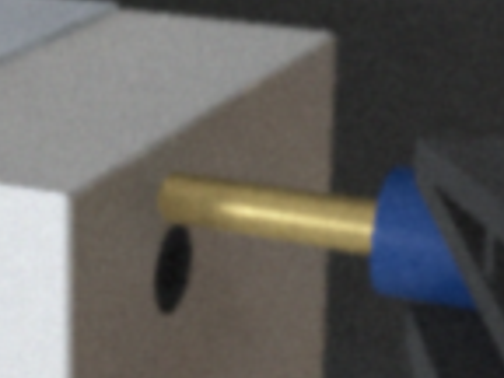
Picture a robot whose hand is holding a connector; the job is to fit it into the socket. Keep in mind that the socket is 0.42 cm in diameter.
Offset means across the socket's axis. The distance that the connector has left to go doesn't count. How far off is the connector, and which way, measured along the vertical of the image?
6 mm toward the top
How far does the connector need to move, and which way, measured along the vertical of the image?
6 mm toward the bottom
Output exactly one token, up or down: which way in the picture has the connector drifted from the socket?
up
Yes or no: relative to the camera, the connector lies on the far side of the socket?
No
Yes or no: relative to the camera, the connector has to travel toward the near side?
No
